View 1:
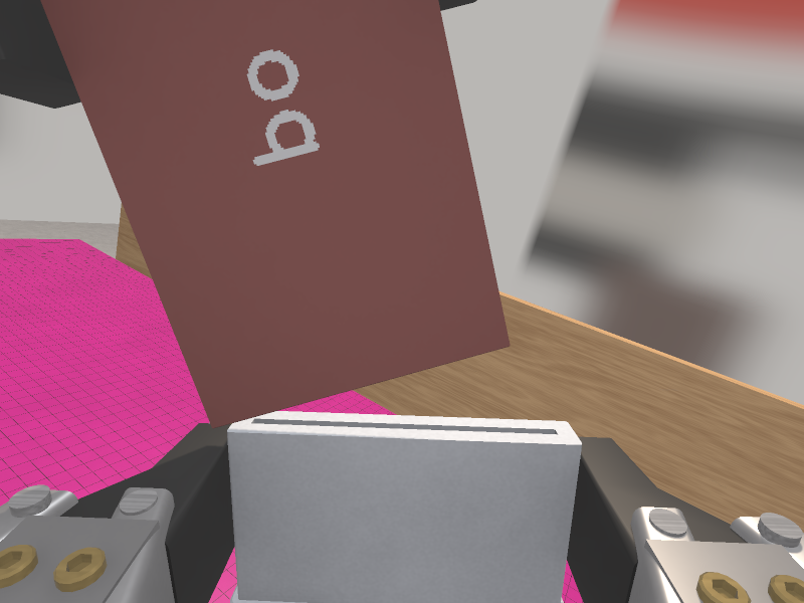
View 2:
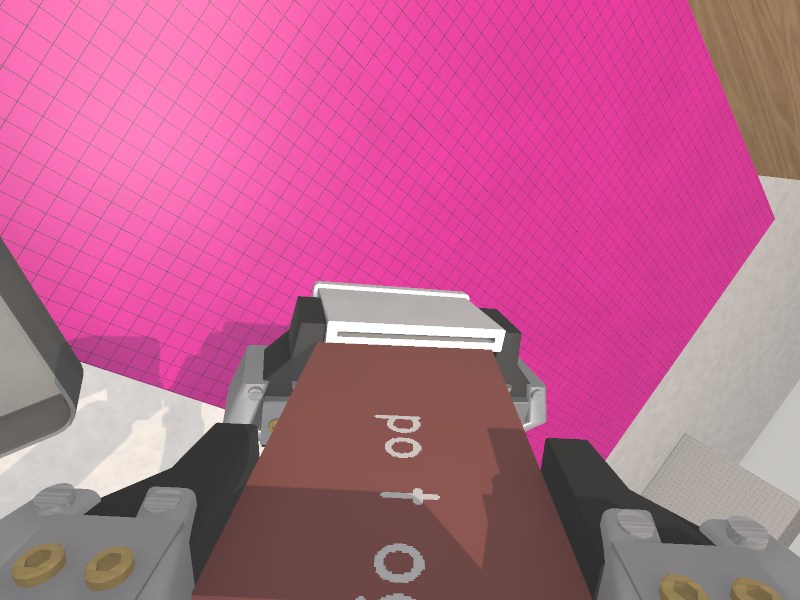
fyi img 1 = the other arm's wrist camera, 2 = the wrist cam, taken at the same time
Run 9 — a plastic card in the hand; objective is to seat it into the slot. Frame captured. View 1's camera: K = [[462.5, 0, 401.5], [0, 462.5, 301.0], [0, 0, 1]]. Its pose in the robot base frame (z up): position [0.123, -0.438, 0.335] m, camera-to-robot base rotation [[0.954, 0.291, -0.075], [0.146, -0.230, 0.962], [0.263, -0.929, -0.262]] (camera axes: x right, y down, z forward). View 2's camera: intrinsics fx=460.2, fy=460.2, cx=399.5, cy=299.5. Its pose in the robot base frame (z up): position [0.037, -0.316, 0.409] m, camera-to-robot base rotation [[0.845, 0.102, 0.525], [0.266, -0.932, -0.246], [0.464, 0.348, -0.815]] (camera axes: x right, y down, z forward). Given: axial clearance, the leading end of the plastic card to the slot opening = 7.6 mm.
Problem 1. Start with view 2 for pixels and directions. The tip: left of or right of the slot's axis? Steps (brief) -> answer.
Tip at (404,346), slot at (420,337)
Gap along the axis ≈ 7.6 mm
Pushed straight in, it lands at (398,337)
Its miss has a component of 21.9 px left
Scale that way ≈ 2.96 px/mm
Offset = 21.9 / 2.96 = 7.4 mm
Answer: Left
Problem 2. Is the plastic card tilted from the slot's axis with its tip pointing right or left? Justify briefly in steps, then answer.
Tip at (404,346)
50 mm back along its center line: (400,444)
If it were straight, that would be at (465,443)
The difference has a component of 63.6 px left
At about 4.62 px/mm, that's 63.6 / 4.62 = 13.8 mm
Its tail end leans asin(13.8 / 50) = 16° that way, so its tip points right
Answer: Right
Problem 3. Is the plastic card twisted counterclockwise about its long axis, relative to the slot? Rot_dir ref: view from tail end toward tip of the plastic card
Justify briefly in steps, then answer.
Across its tip, its midline runs from (321,343) to (487,350)
Matched to the slot, that would run from (322,334) to (485,359)
So it's rolled about 7° counterclockwise
Answer: Yes
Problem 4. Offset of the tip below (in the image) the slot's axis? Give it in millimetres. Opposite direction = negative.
-0.8
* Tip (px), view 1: (363,386)
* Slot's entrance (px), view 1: (404,426)
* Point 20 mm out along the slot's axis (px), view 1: (407,319)
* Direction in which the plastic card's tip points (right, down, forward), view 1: [0.25, 0.94, 0.25]
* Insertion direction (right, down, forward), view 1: [-0.03, 0.97, 0.24]
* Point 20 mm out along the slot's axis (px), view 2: (440,364)
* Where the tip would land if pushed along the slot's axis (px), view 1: (362,425)
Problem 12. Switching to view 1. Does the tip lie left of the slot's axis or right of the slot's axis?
Left
